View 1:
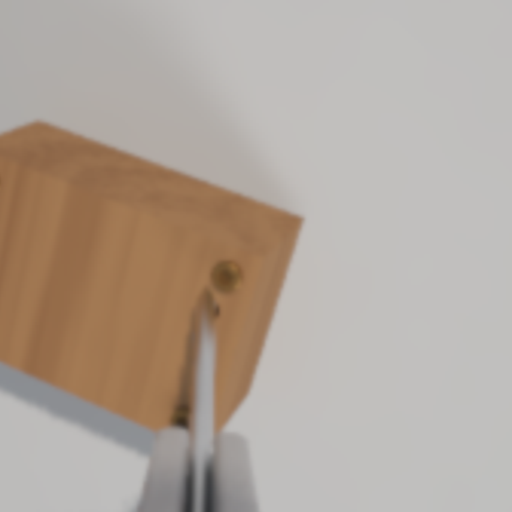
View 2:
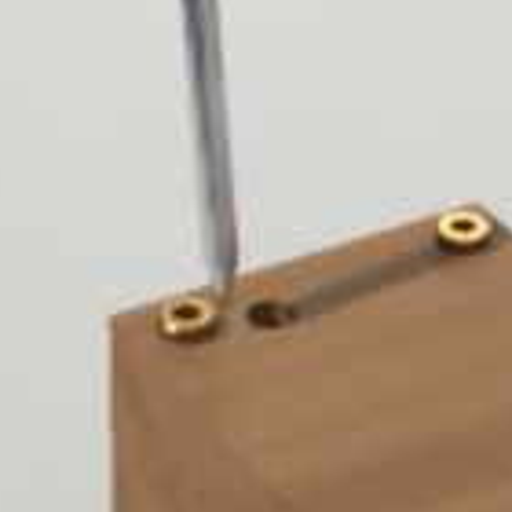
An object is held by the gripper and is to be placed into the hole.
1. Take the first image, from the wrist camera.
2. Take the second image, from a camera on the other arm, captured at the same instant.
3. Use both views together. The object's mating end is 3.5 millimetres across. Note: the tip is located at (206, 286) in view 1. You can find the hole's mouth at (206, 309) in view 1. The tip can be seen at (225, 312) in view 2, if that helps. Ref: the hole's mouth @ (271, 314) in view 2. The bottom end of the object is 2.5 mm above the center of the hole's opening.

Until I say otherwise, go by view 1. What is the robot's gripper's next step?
Swing the object's back end 18° left and 11° toward the top of the picture, pivoting on its tip. Move the object 0.8 mm left and 5.4 mm toward the bottom of the picture. Then slide it straight in.
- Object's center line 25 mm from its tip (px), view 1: (203, 364)
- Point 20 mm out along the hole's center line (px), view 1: (167, 348)
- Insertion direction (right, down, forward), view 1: [0.39, -0.28, 0.88]
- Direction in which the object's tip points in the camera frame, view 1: [0.07, -0.48, 0.88]
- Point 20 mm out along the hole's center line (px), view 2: (274, 137)
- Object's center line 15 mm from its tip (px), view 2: (212, 157)
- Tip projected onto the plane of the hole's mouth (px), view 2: (225, 333)
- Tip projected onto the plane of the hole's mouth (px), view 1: (211, 282)

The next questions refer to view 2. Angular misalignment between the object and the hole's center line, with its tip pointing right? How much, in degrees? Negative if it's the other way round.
+5

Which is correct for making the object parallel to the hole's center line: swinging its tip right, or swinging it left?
Left
